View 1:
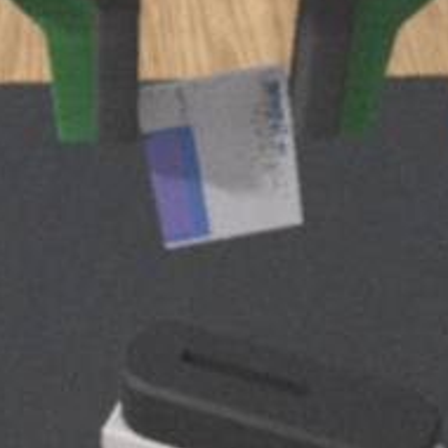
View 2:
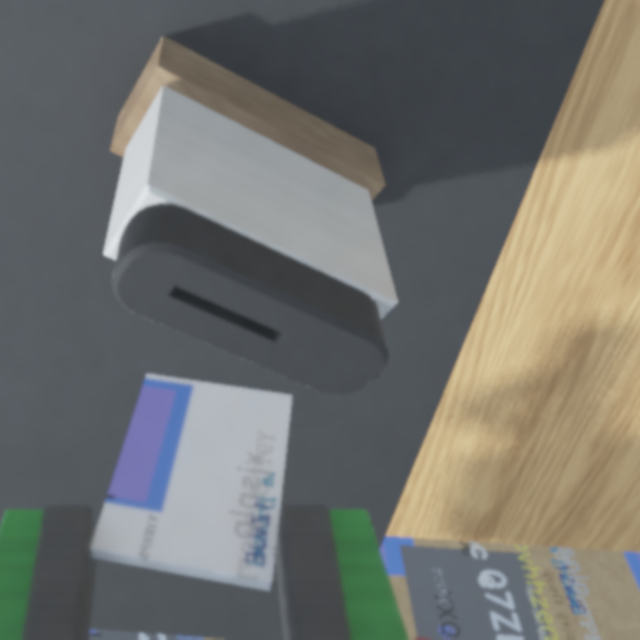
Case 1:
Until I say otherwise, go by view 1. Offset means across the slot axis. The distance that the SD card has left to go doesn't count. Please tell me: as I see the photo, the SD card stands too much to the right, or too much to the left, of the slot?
Too much to the left
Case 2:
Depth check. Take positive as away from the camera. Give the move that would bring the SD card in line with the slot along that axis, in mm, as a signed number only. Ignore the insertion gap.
-8.3
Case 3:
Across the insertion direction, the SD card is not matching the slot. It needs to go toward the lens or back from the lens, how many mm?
Toward the lens, 8.3 mm.
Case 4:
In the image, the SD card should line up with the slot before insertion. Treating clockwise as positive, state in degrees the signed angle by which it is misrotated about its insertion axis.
-28°
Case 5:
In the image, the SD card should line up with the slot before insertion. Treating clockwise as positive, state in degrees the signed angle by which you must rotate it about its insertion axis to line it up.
+28°
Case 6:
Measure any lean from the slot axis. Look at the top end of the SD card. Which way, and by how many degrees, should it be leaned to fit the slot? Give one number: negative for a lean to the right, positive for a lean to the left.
-8°
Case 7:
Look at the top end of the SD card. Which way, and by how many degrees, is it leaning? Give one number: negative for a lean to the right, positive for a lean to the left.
+8°
